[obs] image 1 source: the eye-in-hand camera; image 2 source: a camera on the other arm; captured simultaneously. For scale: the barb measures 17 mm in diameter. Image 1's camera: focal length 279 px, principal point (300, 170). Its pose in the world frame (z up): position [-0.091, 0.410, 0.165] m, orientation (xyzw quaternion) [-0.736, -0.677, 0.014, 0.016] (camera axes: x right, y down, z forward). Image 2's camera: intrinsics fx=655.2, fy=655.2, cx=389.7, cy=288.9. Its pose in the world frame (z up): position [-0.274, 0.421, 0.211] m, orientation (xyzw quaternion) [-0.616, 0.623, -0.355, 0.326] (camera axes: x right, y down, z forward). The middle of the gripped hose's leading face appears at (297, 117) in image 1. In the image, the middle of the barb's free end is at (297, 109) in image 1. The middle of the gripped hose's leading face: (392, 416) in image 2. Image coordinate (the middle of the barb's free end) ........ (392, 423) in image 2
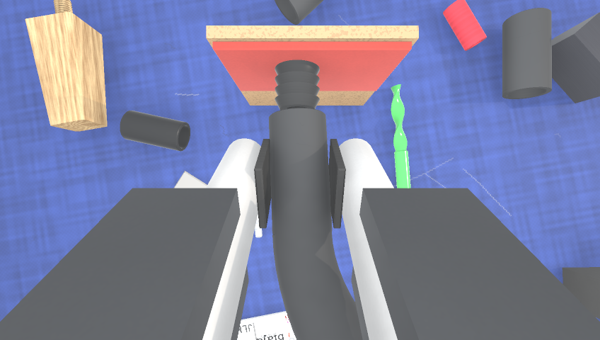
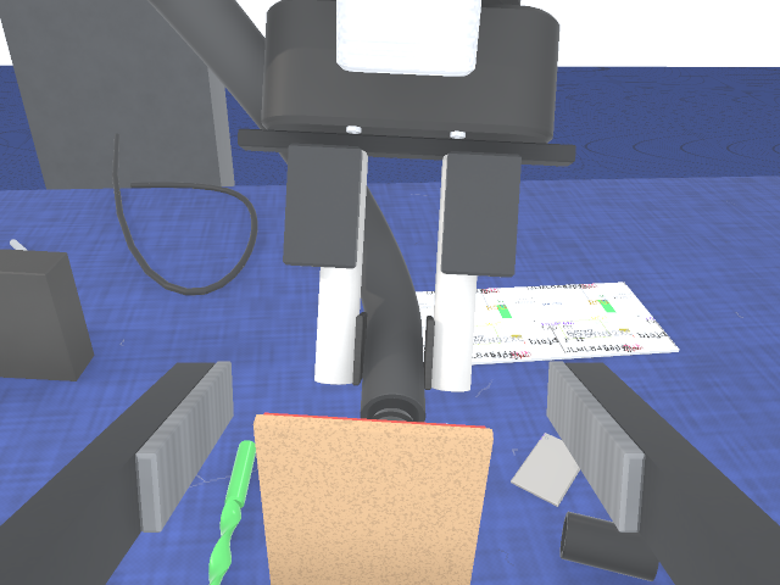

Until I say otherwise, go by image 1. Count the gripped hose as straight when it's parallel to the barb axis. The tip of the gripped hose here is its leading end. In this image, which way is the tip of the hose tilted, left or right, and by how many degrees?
Left, 2 degrees
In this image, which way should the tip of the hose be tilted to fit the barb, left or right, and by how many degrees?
Right, 2 degrees
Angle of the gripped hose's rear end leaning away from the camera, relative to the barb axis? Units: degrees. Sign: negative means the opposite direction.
-4
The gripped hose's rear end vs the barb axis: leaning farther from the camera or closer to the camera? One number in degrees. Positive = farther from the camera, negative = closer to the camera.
-4
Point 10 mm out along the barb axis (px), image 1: (297, 135)
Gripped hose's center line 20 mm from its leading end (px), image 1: (299, 169)
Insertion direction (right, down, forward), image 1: [0.00, -1.00, 0.04]
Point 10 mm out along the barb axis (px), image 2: (394, 402)
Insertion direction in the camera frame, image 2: [-0.05, 0.53, -0.84]
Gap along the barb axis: 3 mm
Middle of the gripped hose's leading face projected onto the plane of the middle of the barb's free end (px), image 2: (392, 423)
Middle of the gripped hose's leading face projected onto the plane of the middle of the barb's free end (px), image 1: (297, 109)
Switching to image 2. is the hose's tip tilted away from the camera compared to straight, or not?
yes
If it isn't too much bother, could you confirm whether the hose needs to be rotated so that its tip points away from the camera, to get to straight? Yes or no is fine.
No
